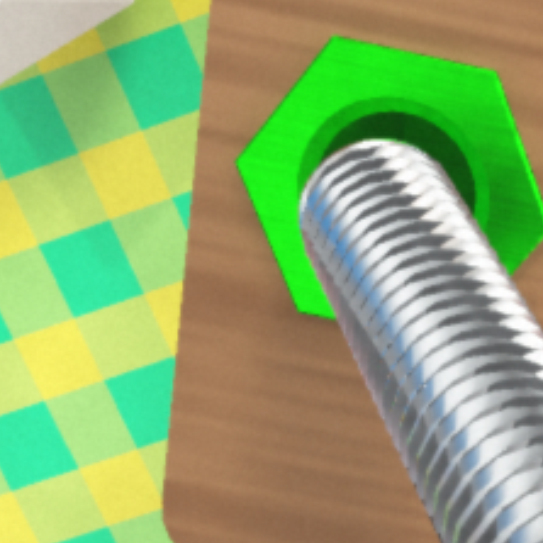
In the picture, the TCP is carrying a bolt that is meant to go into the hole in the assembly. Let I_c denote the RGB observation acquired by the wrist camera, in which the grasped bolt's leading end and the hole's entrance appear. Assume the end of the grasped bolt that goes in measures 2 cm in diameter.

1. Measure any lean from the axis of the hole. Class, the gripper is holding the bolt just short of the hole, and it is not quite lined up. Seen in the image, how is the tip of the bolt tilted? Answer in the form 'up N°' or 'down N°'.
up 18.5°
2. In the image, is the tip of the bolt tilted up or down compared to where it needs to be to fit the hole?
up
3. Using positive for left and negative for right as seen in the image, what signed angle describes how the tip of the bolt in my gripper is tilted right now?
22.7°
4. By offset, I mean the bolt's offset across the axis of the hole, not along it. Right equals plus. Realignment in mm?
1.2 mm
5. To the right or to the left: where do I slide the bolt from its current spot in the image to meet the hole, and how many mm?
To the right, 1.2 mm
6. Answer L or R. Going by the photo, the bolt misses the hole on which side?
L
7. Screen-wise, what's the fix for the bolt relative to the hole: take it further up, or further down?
Take it further up on the screen.
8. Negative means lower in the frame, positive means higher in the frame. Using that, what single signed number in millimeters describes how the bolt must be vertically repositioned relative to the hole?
+0.7 mm
